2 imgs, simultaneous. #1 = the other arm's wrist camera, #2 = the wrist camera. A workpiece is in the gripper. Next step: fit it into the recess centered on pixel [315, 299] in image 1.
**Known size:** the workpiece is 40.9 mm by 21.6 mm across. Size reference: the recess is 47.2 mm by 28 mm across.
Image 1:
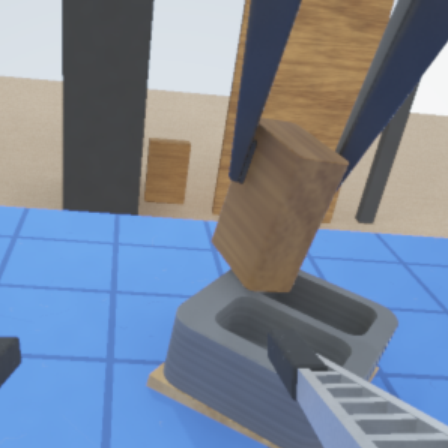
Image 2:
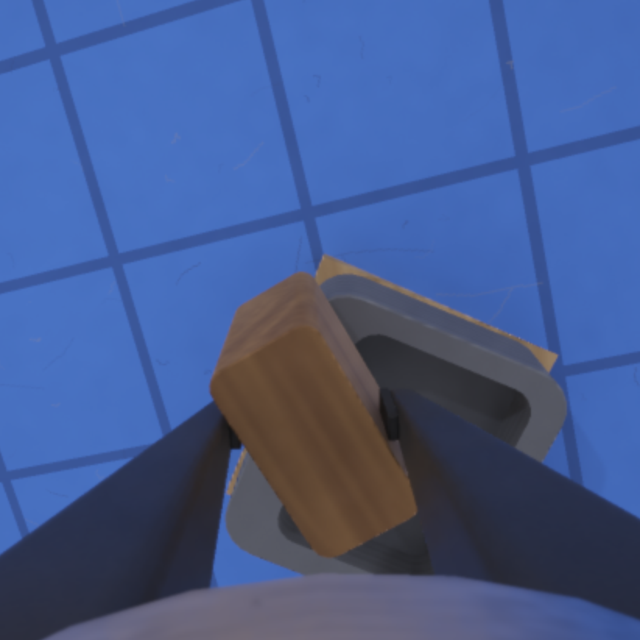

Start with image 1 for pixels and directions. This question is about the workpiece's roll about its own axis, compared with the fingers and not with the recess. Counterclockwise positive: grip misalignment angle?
+27°

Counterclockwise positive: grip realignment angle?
-27°

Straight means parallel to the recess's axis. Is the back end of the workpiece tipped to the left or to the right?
right

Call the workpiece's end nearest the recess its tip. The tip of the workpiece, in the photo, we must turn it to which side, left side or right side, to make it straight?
right

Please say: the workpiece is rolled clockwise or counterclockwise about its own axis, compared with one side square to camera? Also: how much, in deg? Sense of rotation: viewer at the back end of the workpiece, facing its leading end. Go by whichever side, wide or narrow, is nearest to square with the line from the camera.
Counterclockwise, 36 degrees

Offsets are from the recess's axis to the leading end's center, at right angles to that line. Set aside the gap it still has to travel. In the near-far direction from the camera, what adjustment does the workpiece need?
Move it nearer the camera.

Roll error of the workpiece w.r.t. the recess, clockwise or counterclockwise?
Clockwise
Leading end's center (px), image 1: (249,264)
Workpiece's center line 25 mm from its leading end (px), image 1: (270,210)
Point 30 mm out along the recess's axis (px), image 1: (342,231)
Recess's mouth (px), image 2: (427,413)
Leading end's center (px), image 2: (311,360)
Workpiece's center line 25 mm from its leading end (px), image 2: (313,394)
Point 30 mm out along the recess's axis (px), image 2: (440,463)
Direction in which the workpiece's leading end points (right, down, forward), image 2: [-0.01, -0.29, 0.96]
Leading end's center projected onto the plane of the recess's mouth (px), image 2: (311,359)
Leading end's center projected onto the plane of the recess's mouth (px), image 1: (248,267)

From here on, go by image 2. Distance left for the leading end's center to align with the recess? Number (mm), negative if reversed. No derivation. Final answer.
-27
